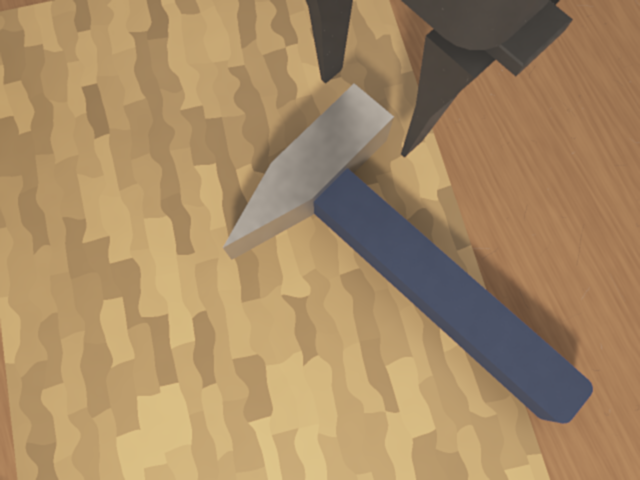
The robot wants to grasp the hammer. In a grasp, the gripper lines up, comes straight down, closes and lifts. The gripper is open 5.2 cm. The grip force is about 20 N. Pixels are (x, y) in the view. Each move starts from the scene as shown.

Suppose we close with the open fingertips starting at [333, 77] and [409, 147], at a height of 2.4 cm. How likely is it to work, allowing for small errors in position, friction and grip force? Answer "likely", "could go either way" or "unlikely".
could go either way

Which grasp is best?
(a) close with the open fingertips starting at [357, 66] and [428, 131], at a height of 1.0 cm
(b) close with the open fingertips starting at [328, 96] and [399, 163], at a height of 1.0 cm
(b)

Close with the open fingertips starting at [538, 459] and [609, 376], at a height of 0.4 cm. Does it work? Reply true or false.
false

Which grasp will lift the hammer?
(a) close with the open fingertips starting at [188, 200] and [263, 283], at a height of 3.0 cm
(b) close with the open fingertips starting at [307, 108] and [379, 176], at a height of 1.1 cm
(b)
